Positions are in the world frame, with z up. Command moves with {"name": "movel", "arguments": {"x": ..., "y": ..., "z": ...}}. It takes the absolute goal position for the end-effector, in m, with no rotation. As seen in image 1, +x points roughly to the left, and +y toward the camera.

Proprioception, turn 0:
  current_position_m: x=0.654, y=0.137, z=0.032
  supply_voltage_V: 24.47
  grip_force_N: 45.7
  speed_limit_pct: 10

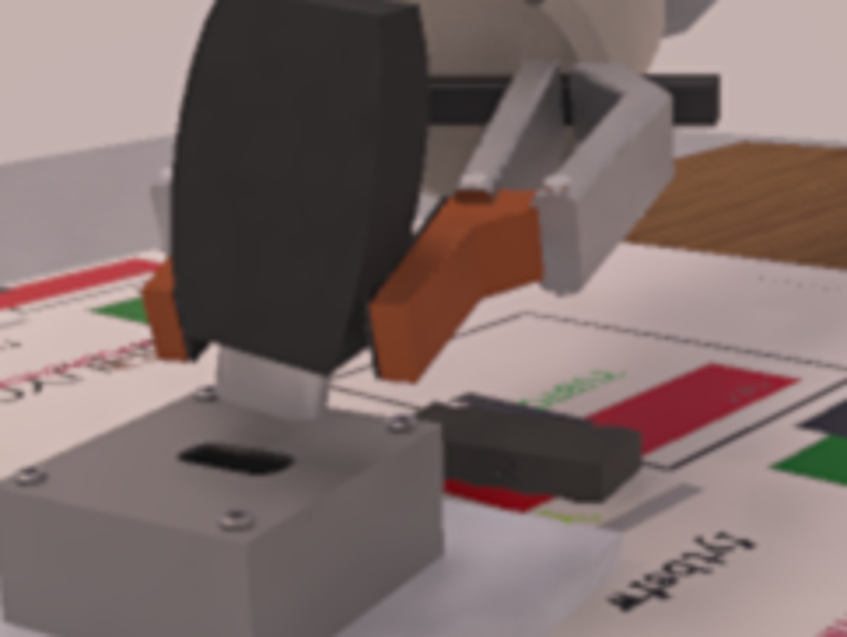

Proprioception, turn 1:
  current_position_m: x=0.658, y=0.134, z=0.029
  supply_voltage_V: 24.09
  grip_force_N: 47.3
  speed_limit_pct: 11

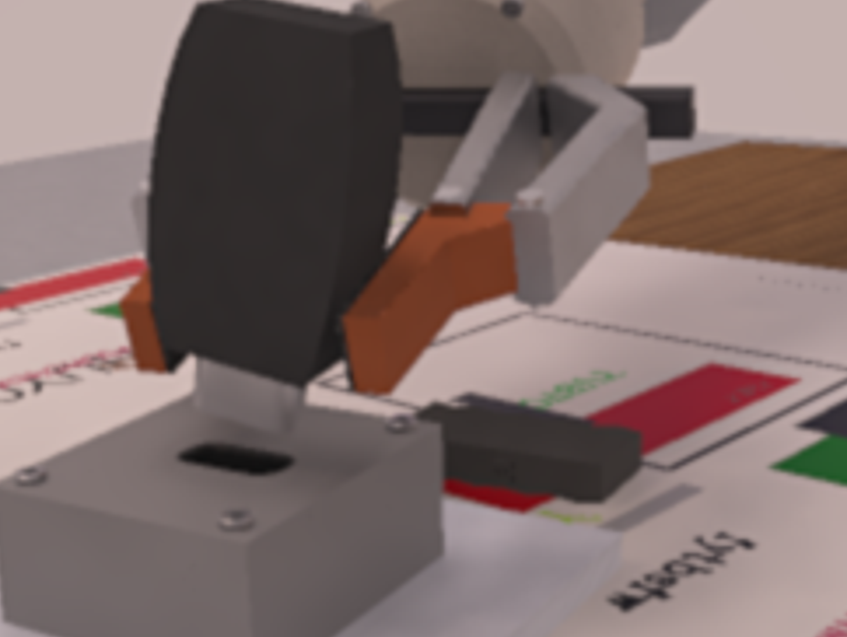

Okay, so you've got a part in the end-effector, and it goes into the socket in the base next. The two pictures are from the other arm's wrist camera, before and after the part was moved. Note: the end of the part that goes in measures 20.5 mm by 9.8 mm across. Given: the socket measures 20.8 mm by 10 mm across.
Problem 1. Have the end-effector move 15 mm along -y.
{"name": "movel", "arguments": {"x": 0.658, "y": 0.119, "z": 0.029}}
